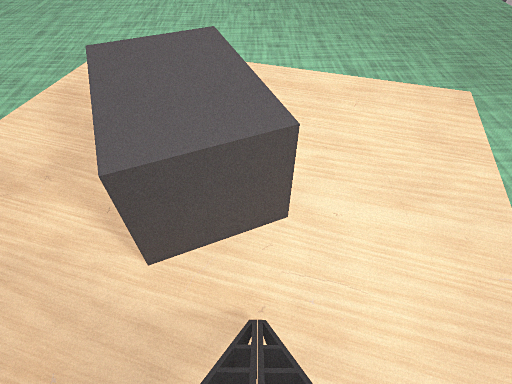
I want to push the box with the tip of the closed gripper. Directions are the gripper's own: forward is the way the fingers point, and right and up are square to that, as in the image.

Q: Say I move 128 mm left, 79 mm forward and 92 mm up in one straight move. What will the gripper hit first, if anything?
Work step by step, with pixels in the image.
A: Path of the gripper's tip: [257, 325] to [57, 117]
Height above the table: 6 mm to 24 mm
After 51 mm, a finger hits the box at [172, 240].
Answer: The box
